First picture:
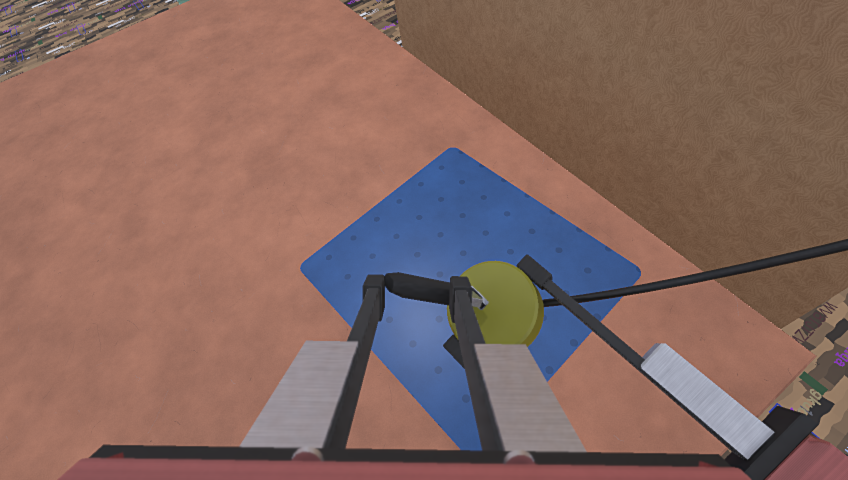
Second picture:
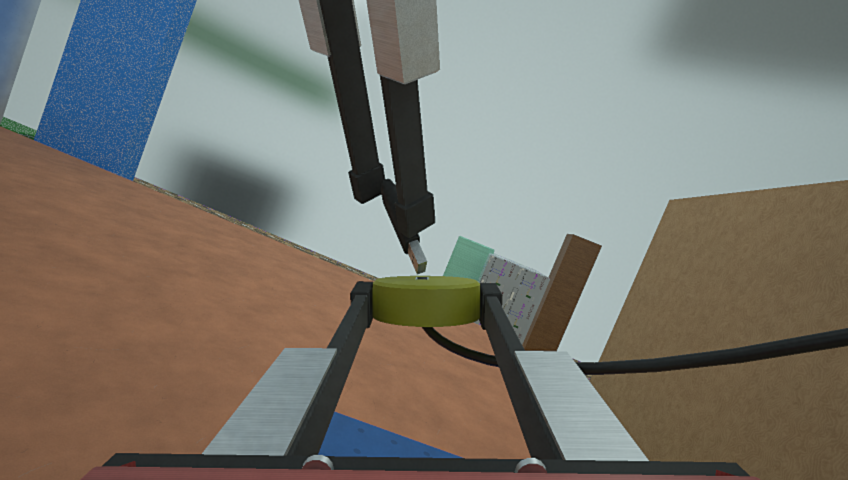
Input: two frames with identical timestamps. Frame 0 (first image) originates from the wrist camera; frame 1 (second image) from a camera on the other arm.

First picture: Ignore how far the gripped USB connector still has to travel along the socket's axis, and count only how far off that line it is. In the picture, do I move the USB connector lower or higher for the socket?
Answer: Move it higher in the picture.
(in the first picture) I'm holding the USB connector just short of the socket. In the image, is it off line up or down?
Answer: down
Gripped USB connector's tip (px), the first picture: [475, 298]
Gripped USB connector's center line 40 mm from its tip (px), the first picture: [404, 285]
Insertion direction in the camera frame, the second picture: [-0.01, 1.00, 0.00]
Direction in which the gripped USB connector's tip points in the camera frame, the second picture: [0.38, 0.83, -0.40]
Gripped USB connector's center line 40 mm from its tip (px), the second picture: [391, 199]
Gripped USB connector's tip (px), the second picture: [422, 268]
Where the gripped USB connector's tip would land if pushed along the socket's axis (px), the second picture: [422, 278]
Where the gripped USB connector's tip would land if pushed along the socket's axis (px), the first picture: [478, 300]
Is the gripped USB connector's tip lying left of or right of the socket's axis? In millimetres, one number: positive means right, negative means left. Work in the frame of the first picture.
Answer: +1.2
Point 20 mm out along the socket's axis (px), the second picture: [422, 235]
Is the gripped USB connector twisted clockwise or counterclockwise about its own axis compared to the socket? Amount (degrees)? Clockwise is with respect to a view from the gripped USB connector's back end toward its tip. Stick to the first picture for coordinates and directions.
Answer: Counterclockwise, 10°
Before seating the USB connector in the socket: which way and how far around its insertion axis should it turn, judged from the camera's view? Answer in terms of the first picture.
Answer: clockwise 10°
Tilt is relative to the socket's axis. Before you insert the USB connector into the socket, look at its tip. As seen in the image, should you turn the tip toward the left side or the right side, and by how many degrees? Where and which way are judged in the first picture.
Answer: The left side, 34 degrees
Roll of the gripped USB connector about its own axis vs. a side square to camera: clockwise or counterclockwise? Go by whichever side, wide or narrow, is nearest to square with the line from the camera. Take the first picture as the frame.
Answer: Clockwise
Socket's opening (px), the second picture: [422, 278]
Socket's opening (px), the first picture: [476, 297]
